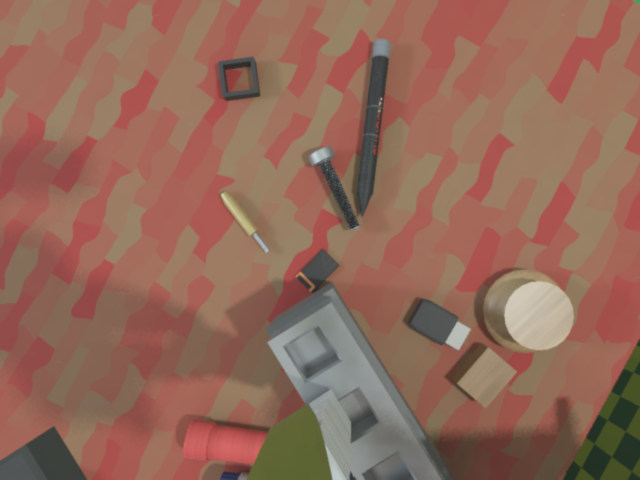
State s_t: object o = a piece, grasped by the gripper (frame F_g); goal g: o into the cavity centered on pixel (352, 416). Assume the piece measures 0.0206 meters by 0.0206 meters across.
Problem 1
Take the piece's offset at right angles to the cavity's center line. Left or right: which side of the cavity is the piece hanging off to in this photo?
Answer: left

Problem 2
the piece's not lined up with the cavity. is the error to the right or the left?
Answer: to the left

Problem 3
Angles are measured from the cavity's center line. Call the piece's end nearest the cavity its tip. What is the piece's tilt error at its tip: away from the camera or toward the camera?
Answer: The tip is off by 8° away from the camera.

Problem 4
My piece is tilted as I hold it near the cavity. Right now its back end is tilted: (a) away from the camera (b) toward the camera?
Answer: b

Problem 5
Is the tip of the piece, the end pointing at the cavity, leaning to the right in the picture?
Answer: Yes

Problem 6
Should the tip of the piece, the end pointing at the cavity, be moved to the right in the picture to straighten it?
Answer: No

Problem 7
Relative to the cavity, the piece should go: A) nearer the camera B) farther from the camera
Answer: B

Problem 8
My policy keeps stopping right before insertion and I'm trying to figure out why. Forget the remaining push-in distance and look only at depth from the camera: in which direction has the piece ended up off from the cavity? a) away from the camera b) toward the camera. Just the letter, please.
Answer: b
